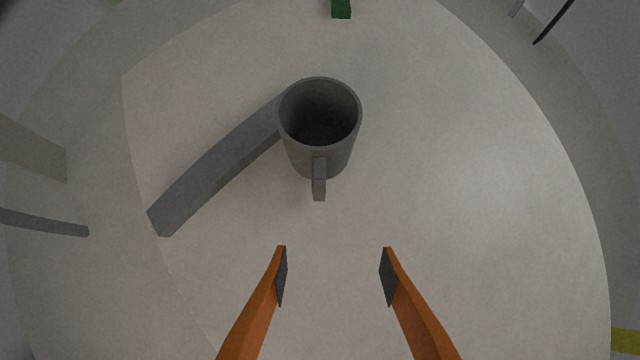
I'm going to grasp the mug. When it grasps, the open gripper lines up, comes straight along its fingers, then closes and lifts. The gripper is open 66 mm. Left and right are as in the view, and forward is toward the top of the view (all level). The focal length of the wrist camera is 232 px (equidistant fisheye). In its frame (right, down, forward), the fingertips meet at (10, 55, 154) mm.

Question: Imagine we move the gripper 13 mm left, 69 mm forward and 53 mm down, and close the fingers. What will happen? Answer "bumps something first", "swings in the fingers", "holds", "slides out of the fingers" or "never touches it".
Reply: holds

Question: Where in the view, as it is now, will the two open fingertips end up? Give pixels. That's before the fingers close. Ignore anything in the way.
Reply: (283, 181) and (351, 183)

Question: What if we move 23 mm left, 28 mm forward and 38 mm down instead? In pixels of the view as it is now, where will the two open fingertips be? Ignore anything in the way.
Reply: (268, 222) and (343, 224)

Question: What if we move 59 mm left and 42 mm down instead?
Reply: (231, 251) and (301, 256)

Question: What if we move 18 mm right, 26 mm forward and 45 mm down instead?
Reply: (314, 225) and (386, 226)

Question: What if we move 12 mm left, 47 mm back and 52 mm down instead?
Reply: (281, 302) and (353, 304)
